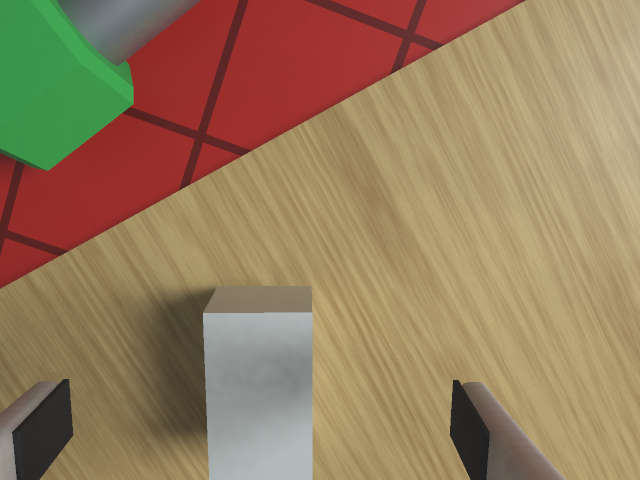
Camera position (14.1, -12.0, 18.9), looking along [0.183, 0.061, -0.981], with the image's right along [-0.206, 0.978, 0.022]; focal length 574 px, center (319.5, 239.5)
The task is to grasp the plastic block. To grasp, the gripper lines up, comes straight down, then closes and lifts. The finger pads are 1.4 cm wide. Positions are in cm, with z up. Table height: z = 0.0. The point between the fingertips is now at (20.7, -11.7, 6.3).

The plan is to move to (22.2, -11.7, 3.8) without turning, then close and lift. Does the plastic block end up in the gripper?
No

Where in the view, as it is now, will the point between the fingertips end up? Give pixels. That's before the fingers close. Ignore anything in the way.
(260, 415)

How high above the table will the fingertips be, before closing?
3.8 cm

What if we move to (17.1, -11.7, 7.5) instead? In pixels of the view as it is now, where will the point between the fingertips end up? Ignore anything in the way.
(291, 278)

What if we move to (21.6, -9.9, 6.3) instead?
(330, 456)

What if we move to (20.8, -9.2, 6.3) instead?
(366, 430)
